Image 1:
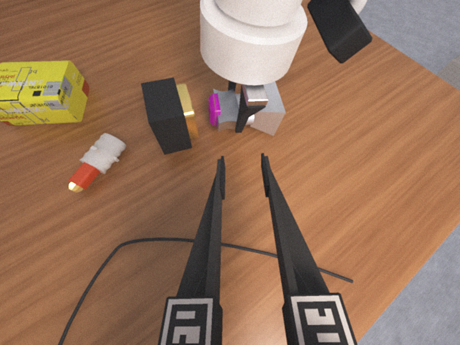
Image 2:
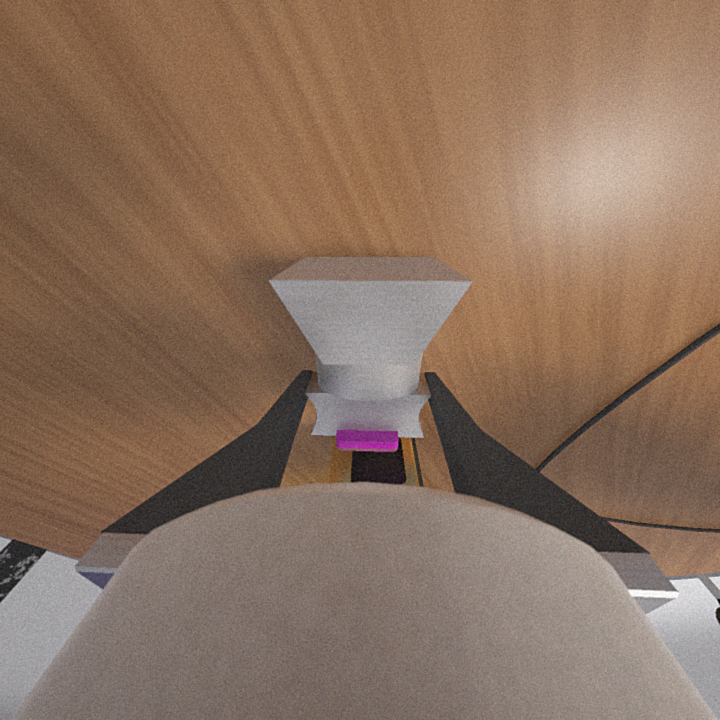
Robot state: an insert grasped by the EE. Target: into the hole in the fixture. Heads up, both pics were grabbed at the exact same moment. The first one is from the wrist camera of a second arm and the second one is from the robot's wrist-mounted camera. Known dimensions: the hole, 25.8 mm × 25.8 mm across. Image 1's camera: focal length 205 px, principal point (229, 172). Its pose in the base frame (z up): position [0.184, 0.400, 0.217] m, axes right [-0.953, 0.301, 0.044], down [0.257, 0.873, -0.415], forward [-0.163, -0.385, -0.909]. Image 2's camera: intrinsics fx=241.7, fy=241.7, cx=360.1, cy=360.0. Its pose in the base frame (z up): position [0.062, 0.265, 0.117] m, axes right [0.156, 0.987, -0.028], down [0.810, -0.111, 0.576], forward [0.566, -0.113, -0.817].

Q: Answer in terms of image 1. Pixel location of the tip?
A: (209, 110)
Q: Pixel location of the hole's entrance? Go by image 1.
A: (193, 114)
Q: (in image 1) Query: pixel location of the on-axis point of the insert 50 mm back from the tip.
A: (254, 108)
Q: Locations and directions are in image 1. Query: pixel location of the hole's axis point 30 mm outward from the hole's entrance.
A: (220, 108)
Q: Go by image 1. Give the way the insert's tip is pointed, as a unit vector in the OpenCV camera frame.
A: [-0.98, 0.09, -0.17]
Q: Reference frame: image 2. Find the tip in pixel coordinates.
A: (367, 433)
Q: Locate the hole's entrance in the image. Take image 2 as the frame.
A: (377, 459)
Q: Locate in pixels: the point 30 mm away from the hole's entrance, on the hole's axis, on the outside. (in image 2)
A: (369, 418)
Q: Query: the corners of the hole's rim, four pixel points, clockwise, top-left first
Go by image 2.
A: (353, 439), (400, 435), (407, 484), (350, 487)
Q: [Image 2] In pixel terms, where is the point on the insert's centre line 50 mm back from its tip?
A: (368, 334)
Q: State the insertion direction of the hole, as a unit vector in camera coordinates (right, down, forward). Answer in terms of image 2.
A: [0.16, 0.81, 0.57]
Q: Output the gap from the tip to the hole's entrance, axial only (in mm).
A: 18 mm
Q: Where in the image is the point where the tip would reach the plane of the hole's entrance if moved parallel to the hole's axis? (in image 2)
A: (372, 456)
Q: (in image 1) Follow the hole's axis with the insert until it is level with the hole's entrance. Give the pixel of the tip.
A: (192, 113)
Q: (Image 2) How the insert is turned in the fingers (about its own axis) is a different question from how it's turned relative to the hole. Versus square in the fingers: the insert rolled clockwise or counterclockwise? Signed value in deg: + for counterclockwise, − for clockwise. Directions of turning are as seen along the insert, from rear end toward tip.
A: 0
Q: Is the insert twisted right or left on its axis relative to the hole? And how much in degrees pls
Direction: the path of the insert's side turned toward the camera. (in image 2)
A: 0°
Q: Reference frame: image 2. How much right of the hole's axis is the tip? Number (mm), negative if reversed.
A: -2
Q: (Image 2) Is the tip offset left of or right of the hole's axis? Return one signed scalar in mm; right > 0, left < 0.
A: -2
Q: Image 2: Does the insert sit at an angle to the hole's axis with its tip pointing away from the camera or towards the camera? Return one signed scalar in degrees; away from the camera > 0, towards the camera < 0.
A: -3
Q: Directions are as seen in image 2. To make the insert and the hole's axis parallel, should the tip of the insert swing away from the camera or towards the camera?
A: Away
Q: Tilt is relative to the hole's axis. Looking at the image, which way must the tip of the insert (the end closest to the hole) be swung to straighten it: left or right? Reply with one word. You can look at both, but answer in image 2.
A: right
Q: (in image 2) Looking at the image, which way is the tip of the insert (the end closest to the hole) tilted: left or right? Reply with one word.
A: left
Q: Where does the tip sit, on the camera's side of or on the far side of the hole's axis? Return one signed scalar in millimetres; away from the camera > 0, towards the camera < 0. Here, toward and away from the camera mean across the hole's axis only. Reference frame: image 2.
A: 2
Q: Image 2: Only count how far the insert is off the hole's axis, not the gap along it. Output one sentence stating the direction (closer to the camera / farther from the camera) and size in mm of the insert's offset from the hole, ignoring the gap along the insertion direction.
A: The insert is 2 mm farther from the camera.
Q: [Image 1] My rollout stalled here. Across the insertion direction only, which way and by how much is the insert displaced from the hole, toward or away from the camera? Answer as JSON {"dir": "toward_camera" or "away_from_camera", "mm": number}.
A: {"dir": "away_from_camera", "mm": 3}
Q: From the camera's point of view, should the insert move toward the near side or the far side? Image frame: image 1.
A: Toward the near side.
